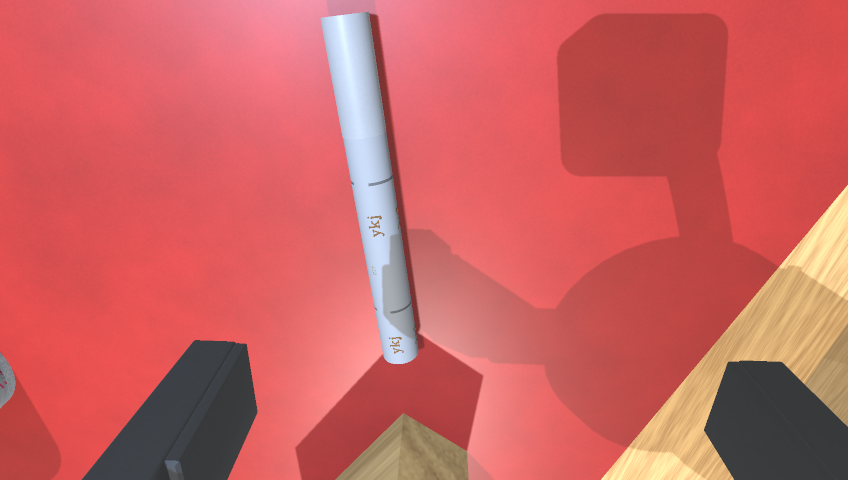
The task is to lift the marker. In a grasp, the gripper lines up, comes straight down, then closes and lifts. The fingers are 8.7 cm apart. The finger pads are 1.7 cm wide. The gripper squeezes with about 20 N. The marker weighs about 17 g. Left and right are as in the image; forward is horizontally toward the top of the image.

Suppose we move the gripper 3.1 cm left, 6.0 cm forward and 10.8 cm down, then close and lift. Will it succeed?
Yes.

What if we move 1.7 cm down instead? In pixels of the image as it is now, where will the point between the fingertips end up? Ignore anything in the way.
(476, 333)
